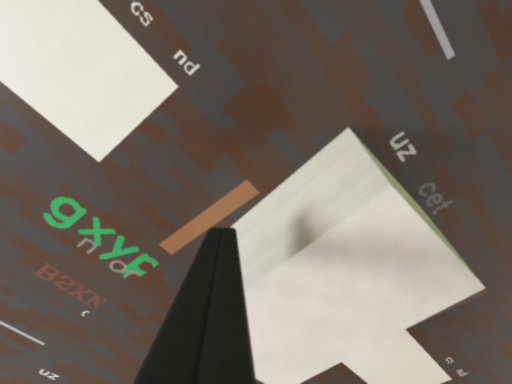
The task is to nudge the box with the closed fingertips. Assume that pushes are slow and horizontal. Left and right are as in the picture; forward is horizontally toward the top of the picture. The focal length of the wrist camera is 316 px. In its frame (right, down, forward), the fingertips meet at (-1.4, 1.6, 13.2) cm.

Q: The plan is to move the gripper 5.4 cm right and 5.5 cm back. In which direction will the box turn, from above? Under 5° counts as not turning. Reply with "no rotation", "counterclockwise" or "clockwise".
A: no rotation
